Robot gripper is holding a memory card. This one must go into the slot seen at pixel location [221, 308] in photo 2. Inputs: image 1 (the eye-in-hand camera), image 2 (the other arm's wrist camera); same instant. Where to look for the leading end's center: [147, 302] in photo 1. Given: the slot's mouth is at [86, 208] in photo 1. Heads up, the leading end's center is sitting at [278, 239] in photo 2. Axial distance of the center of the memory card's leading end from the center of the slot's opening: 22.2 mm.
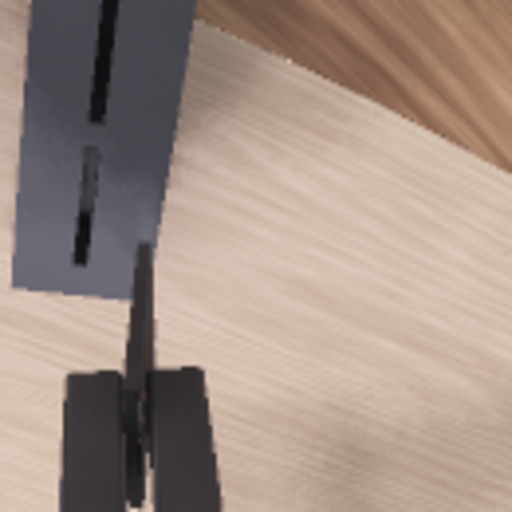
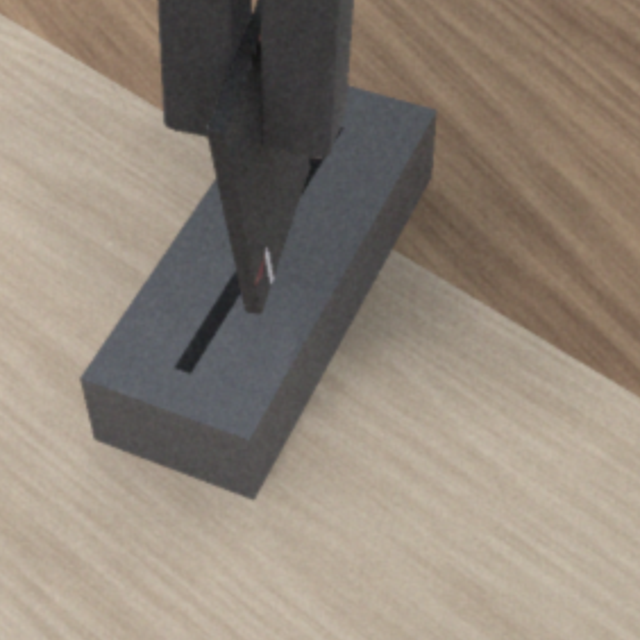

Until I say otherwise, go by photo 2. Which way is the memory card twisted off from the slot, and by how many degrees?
Counterclockwise, 10°
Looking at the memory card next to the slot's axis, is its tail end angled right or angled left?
Left
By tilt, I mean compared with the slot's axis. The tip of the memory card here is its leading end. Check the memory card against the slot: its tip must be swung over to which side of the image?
Left
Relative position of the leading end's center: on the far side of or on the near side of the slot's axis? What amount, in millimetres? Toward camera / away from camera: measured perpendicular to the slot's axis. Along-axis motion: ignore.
8 mm to the near side
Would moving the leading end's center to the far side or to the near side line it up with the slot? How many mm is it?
8 mm to the far side
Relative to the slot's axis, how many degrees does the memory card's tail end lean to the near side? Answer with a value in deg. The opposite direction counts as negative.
3
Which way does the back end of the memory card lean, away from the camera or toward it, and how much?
Toward the camera, 3 degrees.
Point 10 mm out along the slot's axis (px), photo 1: [83, 238]
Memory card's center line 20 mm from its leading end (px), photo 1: [139, 392]
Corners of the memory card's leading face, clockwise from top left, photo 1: [137, 241], [151, 241], [156, 358], [143, 358]
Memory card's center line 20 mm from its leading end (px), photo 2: [259, 128]
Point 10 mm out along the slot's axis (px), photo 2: [217, 260]
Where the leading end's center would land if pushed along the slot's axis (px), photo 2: [283, 348]
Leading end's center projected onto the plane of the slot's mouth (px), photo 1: [147, 230]
